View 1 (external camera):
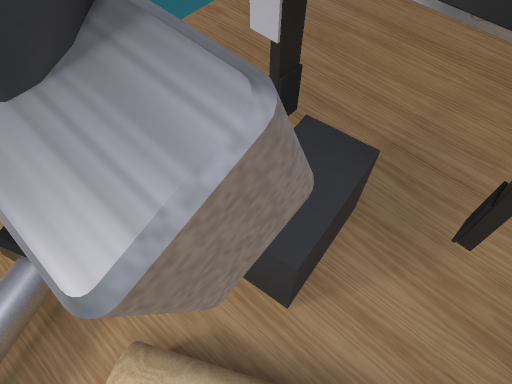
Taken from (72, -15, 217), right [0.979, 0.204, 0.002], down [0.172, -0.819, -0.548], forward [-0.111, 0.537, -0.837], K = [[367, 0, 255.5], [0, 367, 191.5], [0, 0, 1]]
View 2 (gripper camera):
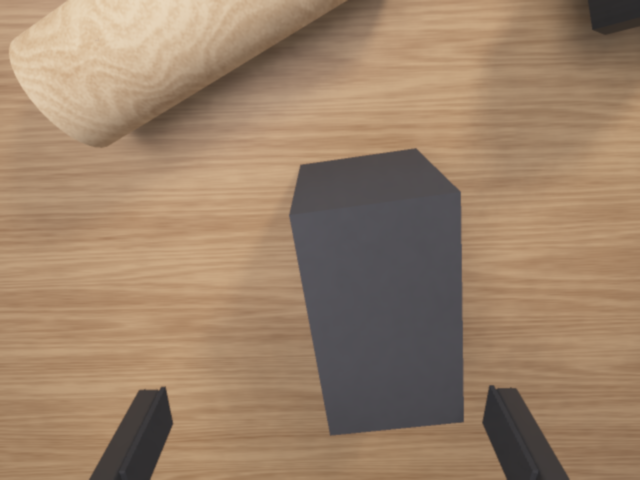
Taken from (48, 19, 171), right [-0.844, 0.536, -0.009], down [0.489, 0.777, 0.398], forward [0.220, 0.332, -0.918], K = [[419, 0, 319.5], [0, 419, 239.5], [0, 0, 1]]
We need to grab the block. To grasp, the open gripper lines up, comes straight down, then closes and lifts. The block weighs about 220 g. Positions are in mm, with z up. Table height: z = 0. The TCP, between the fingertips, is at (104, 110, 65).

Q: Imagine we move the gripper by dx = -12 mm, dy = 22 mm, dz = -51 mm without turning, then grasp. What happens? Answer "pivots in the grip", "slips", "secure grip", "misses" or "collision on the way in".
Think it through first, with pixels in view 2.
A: Open fingertips: (258, 341) and (488, 340)
Their height above the table: 14 mm
Way in: clear.
The fingers overlap it by 47 mm from their tips.
Width at the pads: 48 mm
Once gripped, the pads press on it head-on.
Weight: about 220 g
Center of mass: (375, 283), 40 mm horizontally from the middle of where it's gripped
The pads can hold that.
Answer: secure grip

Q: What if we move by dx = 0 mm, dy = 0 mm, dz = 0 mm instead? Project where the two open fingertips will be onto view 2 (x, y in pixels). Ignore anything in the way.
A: (169, 404) and (484, 403)

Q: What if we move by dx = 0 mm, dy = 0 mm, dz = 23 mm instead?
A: (143, 465) and (513, 464)

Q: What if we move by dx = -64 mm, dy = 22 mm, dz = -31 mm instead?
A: (361, 312) and (634, 310)

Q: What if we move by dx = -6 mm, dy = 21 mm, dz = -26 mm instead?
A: (236, 383) and (497, 382)

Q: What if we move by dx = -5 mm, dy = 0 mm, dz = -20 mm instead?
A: (199, 358) and (480, 357)

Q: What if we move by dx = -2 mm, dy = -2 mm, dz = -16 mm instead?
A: (186, 365) and (473, 364)
